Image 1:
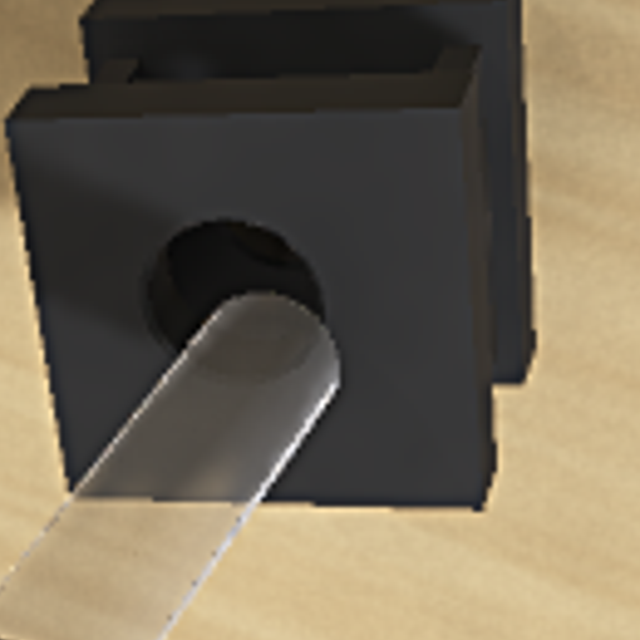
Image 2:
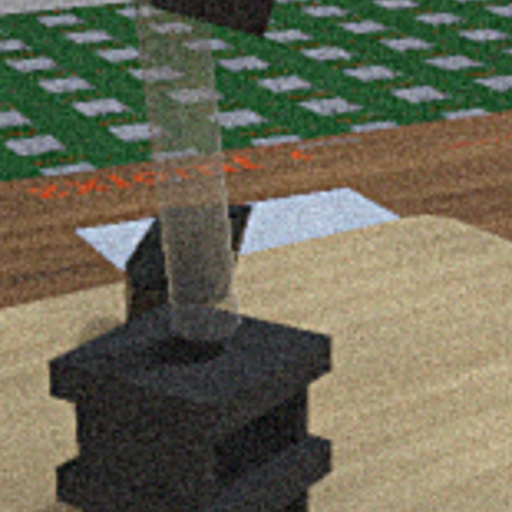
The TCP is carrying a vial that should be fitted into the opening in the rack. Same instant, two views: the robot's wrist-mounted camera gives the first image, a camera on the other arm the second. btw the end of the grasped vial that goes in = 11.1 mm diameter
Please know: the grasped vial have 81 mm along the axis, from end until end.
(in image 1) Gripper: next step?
Swing the vial's tail end 6 deg right and 4 deg toward the camera, pivoting on its tip. Shift the vial 4.7 mm left. Then slide it straight in.
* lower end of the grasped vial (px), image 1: (275, 351)
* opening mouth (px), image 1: (230, 303)
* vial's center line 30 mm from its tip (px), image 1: (118, 564)
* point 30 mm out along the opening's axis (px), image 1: (123, 509)
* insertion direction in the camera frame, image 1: [0.33, -0.60, 0.73]
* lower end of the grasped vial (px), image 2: (207, 328)
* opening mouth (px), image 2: (181, 348)
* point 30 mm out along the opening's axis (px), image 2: (175, 178)
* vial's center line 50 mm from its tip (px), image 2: (175, 46)
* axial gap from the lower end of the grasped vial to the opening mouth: 3.0 mm
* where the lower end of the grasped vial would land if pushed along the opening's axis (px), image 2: (207, 344)
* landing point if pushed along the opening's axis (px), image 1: (284, 333)

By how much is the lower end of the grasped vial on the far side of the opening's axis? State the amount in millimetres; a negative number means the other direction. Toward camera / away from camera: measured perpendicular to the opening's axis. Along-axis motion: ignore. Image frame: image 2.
+1.6
